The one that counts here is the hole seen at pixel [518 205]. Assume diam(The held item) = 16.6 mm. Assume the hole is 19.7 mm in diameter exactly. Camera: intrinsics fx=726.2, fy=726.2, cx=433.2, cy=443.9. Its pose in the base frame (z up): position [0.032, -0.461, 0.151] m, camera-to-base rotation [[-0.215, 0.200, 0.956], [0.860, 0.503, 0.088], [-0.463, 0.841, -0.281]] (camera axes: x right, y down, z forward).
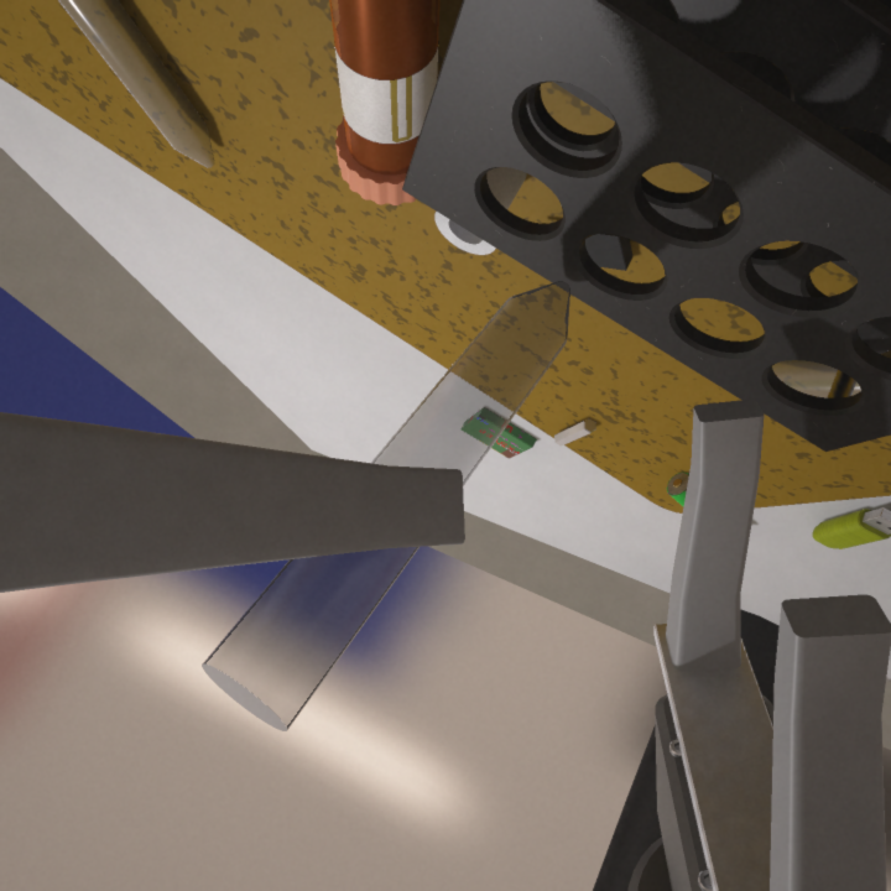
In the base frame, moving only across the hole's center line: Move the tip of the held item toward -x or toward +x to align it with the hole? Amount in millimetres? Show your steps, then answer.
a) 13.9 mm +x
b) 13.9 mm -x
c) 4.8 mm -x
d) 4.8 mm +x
Move to the right ≈ -17.5 mm, along [-0.09, 1.00, 0.00]
Move away from the viewer ≈ -15.5 mm, along [1.00, 0.09, 0.00]
x: -17.5 × -0.09 + -15.5 × 1.0 = -13.9 mm
So: b
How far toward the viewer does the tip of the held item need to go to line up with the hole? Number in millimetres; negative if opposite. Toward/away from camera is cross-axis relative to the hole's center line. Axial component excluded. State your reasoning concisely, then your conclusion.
Tip at (562, 288), hole at (518, 205)
Gap along the axis ≈ 3.0 mm
Pushed straight in, it lands at (567, 278)
Its miss has a component of 40.1 px away from the viewer
Scale that way ≈ 2.58 px/mm
Offset = 40.1 / 2.58 = 15.5 mm
So: 15.5
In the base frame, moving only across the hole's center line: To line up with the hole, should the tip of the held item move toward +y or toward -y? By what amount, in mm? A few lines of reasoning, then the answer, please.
Move to the right ≈ -17.5 mm, along [-0.09, 1.00, 0.00]
Move away from the viewer ≈ -15.5 mm, along [1.00, 0.09, 0.00]
y: -17.5 × 1.0 + -15.5 × 0.09 = -18.9 mm
So: -y, 18.9 mm
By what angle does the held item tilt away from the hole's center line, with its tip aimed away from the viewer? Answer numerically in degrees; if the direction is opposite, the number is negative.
16
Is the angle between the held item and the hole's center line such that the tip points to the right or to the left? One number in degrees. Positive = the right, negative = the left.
8
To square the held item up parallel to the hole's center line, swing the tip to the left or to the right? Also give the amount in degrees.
left, 8°
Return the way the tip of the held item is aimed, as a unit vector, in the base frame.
[0.25, 0.16, -0.95]
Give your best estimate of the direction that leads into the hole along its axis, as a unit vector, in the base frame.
[0.00, 0.00, -1.00]
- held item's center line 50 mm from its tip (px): (453, 428)
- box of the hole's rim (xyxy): [478, 170, 561, 237]
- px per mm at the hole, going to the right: 4.6
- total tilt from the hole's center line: 18°
